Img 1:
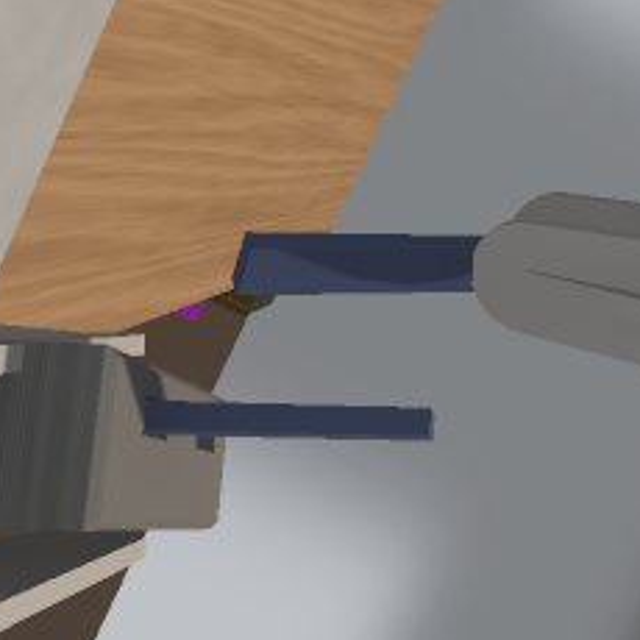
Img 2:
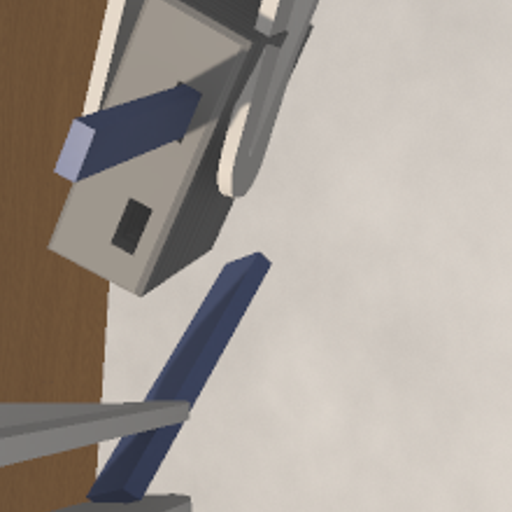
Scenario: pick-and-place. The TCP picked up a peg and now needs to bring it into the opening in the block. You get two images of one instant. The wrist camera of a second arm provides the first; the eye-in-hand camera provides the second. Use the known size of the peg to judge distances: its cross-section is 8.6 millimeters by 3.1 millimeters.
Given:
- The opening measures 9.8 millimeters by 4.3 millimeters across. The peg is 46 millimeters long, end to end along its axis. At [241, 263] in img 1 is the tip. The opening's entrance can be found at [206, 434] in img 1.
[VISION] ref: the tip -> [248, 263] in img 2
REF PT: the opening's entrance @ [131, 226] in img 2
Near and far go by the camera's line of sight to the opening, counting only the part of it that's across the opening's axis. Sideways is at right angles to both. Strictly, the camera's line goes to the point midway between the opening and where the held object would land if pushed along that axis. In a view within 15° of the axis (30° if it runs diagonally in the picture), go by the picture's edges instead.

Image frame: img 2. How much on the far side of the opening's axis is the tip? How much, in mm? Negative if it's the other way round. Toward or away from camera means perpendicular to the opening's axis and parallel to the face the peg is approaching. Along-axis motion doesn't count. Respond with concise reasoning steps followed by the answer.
Img 2: tip at [248, 263], opening at [131, 226]
Img 1: tip at [241, 263], opening at [206, 434]
Let g be the gap along the axis, d the offset away from img 2's camera, and s the offset downward in img 2
s ≈ 15.7 mm
In img 2 it looks -12.1 mm out along the axis: 0.56 g + 0.82 d - 0.06 s = -12.1
In img 1 it looks 2.4 mm out along the axis: 0.97 g + 0.19 d + 0.12 s = 2.4
Solving: g = 3.7 mm, d = -16.1 mm
Answer: -16.1
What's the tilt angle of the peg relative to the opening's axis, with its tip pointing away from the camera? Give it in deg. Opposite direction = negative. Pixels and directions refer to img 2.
-21
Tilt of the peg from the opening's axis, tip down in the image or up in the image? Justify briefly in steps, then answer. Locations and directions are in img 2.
Tip at [248, 263]
30 mm back along its center line: [165, 407]
If it were straight, that would be at [159, 331]
The difference has a component of 71.1 px down in the image
At about 6.94 px/mm, that's 71.1 / 6.94 = 10.2 mm
Its back end leans asin(10.2 / 30) = 20° that way, so its tip points up in the image
Answer: up
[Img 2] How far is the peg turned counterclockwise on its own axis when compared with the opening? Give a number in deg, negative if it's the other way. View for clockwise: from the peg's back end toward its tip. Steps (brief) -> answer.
Across its tip, its midline runs from [242, 257] to [255, 269]
Matched to the opening, that would run from [239, 259] to [257, 267]
So it's rolled about 32° clockwise
Answer: -32
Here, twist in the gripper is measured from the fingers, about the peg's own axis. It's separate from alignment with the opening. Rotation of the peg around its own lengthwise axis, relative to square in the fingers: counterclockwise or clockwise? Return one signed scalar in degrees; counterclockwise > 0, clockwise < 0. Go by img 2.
17
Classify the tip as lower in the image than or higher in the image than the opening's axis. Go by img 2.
lower
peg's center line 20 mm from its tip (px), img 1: [389, 264]
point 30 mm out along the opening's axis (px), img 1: [442, 439]
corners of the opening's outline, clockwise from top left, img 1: [199, 413], [216, 420], [213, 453], [195, 448]
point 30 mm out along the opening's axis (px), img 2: [21, 286]
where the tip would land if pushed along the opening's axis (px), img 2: [257, 256]
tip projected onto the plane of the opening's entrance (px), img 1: [210, 262]
